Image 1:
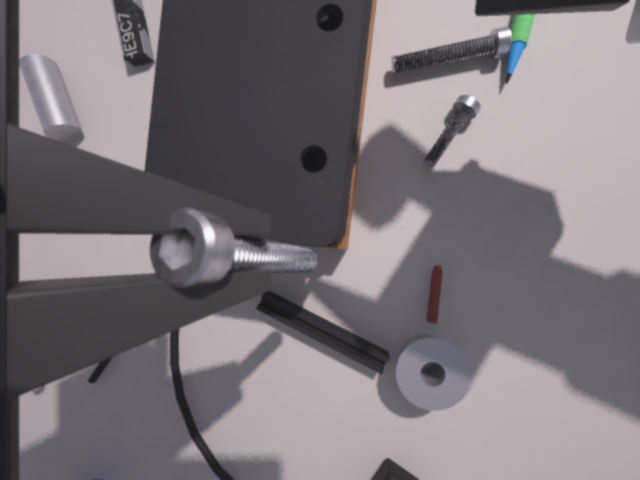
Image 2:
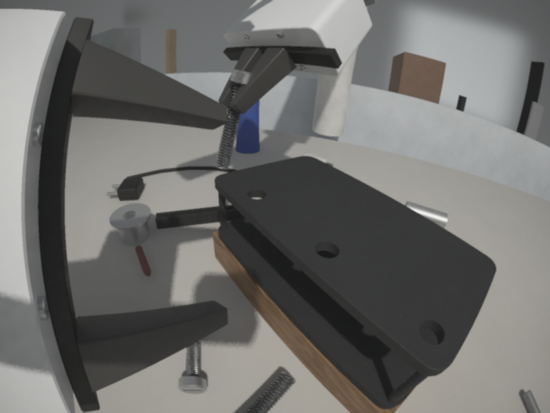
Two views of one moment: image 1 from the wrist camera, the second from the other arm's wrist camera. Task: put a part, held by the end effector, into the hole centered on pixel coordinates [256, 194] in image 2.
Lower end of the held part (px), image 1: (306, 260)
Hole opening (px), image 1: (313, 158)
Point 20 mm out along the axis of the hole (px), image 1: (304, 143)
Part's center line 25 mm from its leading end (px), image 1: (277, 257)
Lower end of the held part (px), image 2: (221, 166)
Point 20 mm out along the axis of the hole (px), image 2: (257, 162)
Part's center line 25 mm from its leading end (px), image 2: (229, 132)
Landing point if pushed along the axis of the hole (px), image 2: (222, 169)
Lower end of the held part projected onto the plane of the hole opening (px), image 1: (307, 260)
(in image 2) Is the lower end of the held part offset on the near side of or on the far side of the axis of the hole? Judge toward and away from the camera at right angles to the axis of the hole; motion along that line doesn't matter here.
Far side
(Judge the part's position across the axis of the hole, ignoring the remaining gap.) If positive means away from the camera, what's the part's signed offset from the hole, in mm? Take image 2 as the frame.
+35.3 mm
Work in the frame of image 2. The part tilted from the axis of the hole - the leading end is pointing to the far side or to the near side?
Near side
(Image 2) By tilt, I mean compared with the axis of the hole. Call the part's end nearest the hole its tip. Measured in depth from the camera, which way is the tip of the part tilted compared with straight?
Toward the camera
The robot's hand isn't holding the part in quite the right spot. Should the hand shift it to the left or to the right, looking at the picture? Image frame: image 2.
It should shift it to the right.
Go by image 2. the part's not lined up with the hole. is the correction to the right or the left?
to the right
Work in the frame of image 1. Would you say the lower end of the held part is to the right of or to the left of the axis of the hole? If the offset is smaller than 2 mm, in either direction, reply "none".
Left
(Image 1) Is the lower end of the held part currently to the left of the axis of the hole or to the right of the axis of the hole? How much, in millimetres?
2.5 mm left
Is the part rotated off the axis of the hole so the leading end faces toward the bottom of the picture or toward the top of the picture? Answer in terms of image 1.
Down
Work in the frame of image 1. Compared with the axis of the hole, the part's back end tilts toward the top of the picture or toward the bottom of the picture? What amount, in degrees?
6 degrees up
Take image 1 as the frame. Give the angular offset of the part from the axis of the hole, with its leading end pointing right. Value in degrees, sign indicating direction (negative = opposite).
11
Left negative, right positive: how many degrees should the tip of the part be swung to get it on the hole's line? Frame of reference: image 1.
-11°
